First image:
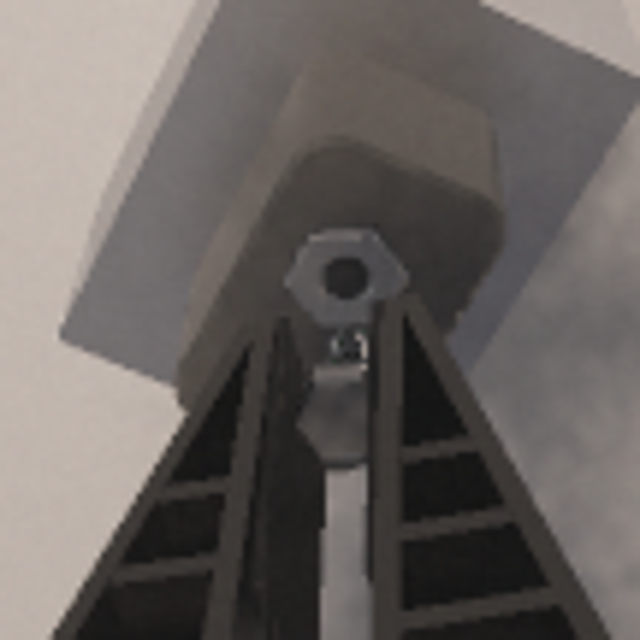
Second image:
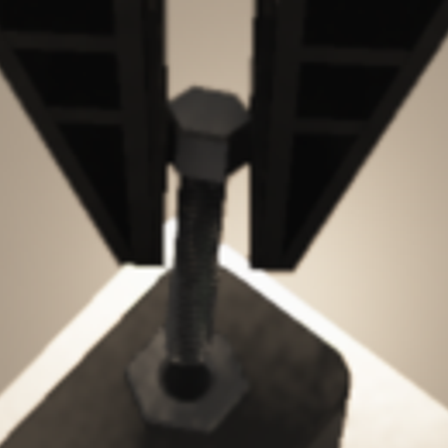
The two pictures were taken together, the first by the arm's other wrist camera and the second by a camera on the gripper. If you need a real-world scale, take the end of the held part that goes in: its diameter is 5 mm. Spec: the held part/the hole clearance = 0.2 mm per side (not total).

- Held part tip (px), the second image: (187,349)
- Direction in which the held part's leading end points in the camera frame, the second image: [-0.17, 0.62, 0.77]
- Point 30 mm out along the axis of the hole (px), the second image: (185,234)
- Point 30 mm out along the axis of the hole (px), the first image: (339,439)
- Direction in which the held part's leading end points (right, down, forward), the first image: [0.03, -0.09, 1.00]
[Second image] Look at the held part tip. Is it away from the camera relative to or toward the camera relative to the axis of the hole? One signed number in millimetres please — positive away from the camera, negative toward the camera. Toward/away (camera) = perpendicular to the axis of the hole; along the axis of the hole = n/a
-2.2
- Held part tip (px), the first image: (349,350)
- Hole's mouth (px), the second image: (187,376)
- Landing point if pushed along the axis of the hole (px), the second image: (188,394)
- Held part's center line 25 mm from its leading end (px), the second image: (205,151)
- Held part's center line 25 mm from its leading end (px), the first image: (341,407)
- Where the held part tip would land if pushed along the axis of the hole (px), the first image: (351,298)
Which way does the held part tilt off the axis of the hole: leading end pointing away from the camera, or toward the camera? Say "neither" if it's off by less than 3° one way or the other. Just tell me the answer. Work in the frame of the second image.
Toward
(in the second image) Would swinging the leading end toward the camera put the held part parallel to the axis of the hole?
No
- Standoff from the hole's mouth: 10.8 mm
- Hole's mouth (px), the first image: (345,281)
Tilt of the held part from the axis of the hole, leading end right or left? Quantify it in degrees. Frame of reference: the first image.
Right, 1.3°
